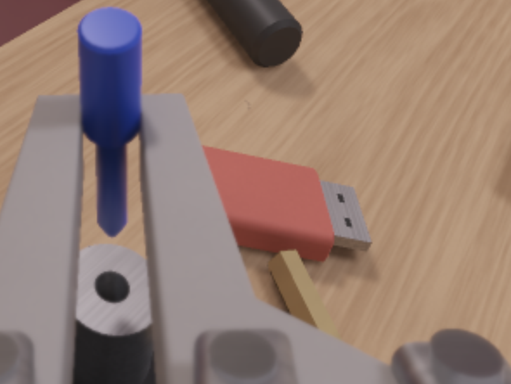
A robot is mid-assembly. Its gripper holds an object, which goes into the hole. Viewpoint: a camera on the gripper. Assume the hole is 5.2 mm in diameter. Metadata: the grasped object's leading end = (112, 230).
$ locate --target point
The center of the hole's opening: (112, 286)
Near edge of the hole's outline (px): (109, 302)
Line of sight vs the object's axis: 35 degrees
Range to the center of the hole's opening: 13.5 cm
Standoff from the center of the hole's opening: 10.0 mm
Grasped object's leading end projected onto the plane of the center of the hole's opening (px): (103, 286)

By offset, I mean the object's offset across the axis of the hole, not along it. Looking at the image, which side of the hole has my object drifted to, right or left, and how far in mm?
Left, 1.3 mm

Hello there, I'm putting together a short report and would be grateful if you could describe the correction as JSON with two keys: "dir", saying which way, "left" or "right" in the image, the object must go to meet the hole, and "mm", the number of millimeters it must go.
{"dir": "right", "mm": 1.3}

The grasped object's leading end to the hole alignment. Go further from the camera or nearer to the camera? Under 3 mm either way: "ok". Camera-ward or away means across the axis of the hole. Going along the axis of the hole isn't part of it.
ok

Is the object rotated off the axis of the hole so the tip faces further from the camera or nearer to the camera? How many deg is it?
Further, 11 degrees

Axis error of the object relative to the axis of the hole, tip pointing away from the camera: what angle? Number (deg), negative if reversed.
+11

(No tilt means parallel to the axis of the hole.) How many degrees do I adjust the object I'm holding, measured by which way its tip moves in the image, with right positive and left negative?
-6°
